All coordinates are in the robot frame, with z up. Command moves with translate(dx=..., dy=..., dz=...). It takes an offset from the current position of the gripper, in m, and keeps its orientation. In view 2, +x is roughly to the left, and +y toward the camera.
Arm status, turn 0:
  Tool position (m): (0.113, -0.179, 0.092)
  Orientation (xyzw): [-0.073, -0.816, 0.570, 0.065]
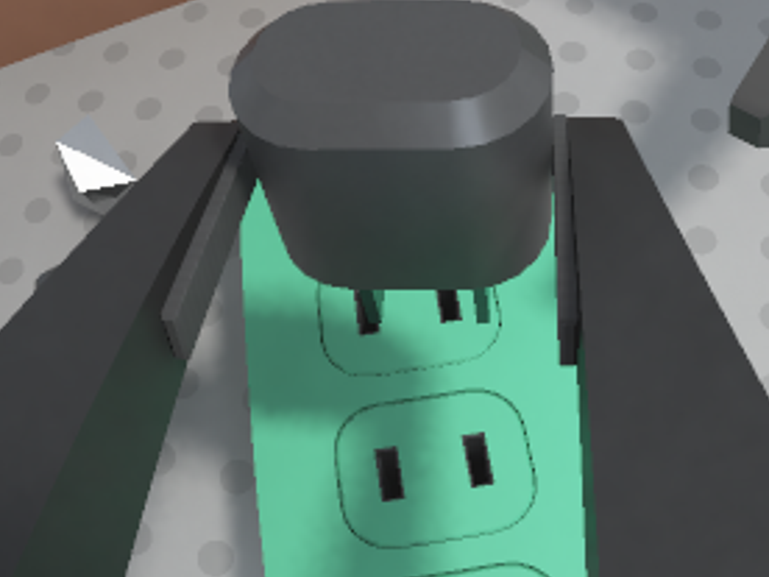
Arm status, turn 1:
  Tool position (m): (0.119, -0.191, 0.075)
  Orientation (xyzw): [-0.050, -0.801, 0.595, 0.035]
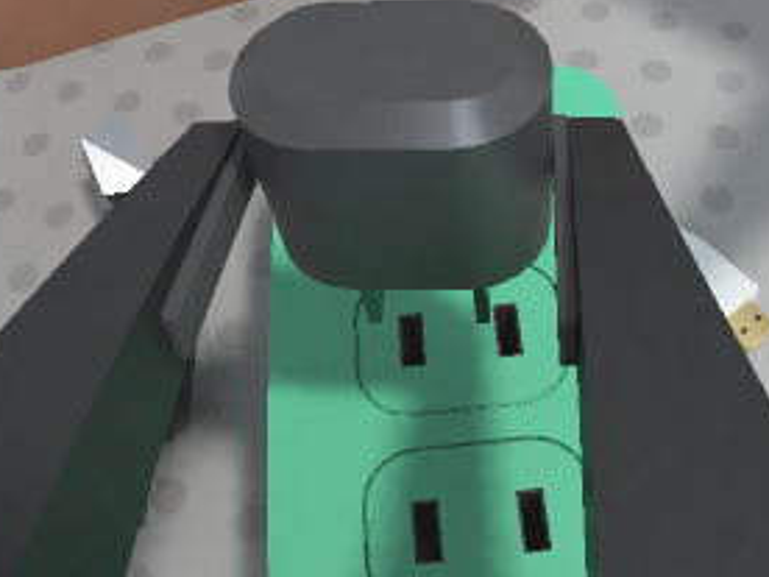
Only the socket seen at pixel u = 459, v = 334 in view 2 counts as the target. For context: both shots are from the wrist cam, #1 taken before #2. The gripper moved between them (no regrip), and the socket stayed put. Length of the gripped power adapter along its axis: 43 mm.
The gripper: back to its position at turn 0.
translate(dx=-0.006, dy=0.012, dz=0.017)
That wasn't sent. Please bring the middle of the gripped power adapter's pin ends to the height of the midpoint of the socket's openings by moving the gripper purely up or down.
translate(dx=0.000, dy=0.000, dz=-0.013)
